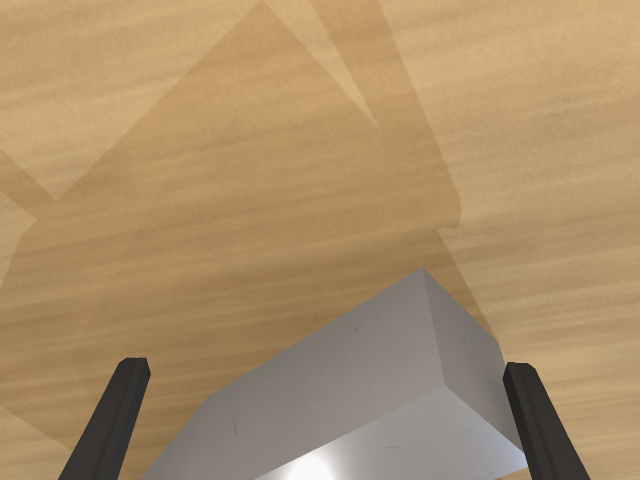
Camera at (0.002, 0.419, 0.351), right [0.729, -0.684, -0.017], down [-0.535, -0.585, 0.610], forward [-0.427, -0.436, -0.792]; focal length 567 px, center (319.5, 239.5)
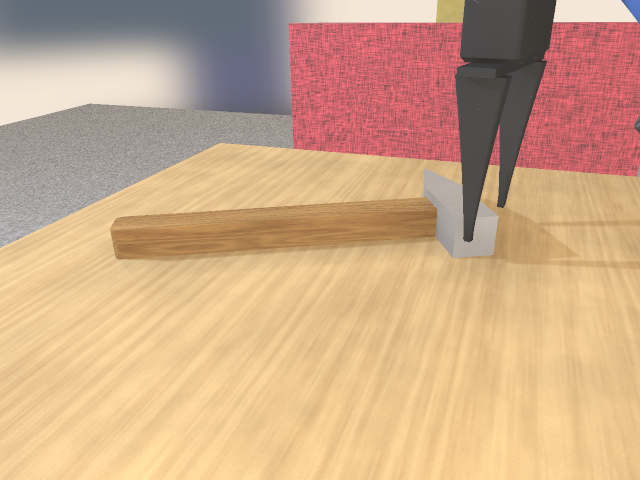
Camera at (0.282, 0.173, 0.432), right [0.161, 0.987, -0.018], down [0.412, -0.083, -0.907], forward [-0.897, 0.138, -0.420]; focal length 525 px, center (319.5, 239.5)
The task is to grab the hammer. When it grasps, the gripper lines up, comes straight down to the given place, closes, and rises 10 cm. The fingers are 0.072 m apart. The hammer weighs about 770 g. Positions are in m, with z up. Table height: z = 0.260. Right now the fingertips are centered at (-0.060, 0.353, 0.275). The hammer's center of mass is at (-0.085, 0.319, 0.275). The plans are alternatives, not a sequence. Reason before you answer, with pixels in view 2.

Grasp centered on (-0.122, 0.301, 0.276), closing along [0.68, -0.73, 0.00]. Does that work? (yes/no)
Open fingertips: (372, 211) and (415, 187)
Their height above the table: 0.016 m
Way in: a finger hits the hammer at (369, 203).
Answer: no

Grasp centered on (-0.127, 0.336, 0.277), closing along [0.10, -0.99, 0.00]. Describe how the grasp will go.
Open fingertips: (393, 197) and (469, 188)
Their height above the table: 0.017 m
Way in: clear.
The fingers overlap it by 0.014 m from their tips.
Width at the pads: 0.017 m
Once gripped, the pads press on it about 15° from head-on.
Weight: about 770 g
Center of mass: (431, 214), 0.045 m horizontally from the middle of where it's gripped
That's more twist than the pads can resist.
Answer: It swings in the fingers, since they grip too far from its center of mass.
